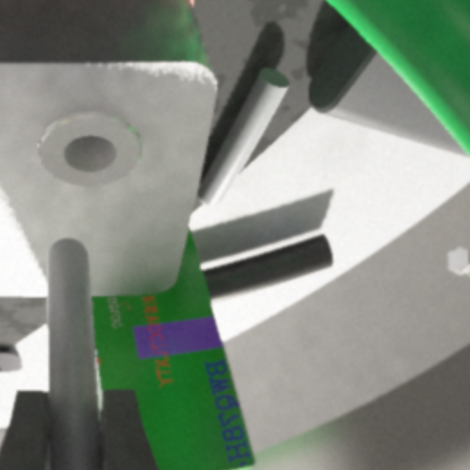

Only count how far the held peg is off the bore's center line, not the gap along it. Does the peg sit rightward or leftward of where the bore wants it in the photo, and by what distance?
Leftward, 4.6 mm
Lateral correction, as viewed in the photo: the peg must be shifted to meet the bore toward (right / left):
Right
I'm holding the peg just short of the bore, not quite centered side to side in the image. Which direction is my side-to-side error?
Leftward.
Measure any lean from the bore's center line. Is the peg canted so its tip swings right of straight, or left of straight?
Left
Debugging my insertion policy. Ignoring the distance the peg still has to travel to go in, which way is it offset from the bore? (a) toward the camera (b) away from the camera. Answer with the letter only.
b
